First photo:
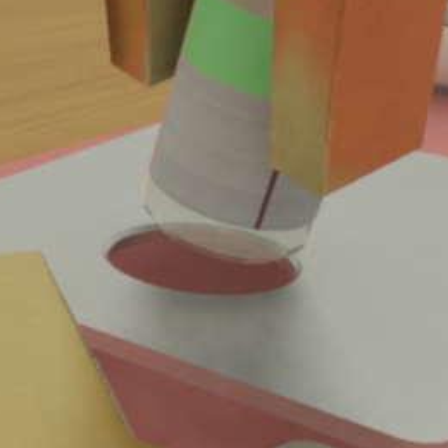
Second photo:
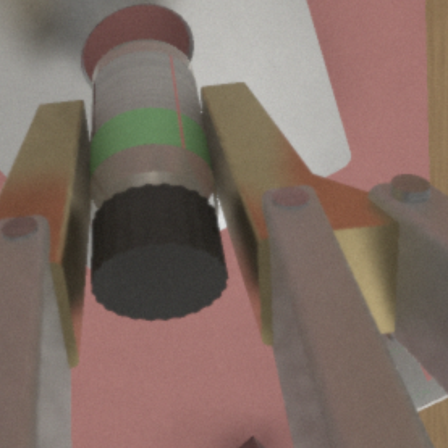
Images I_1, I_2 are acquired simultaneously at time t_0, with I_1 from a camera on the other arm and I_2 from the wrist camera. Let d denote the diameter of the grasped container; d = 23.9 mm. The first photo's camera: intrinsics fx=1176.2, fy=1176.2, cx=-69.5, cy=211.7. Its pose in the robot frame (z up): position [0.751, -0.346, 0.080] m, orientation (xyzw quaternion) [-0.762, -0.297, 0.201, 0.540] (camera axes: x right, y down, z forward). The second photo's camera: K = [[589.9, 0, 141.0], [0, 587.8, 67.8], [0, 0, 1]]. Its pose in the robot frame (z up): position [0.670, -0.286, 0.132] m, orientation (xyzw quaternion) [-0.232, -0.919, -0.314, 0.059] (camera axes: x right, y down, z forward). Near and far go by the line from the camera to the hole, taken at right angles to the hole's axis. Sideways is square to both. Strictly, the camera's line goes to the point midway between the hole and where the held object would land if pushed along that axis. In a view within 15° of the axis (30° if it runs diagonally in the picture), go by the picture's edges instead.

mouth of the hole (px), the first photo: (200, 255)
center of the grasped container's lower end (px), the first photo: (220, 226)
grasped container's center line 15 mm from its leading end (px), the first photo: (250, 132)
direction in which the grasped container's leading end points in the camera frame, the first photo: [-0.16, 0.86, 0.48]
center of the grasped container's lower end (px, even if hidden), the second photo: (143, 75)
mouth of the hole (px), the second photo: (138, 55)
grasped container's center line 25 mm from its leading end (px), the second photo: (149, 151)
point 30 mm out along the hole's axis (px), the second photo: (176, 135)
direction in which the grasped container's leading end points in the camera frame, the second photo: [-0.05, -0.62, 0.79]
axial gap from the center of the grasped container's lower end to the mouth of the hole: 4.1 mm
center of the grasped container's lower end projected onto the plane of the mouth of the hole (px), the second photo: (138, 65)
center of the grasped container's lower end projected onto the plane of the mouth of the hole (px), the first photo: (217, 252)
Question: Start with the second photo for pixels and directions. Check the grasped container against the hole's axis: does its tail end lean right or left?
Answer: left
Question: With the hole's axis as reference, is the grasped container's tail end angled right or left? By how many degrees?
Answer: 12° left
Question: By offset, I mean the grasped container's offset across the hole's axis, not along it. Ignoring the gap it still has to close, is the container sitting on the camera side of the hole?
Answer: No
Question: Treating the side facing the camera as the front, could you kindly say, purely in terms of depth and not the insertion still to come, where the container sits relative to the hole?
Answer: Behind it
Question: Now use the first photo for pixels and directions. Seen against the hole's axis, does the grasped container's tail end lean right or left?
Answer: right
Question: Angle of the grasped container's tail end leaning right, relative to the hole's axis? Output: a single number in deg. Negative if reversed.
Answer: 10
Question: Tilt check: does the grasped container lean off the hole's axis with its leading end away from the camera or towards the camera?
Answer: away
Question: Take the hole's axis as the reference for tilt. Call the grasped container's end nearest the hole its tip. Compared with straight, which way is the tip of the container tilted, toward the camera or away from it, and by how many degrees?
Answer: Away from the camera, 7°
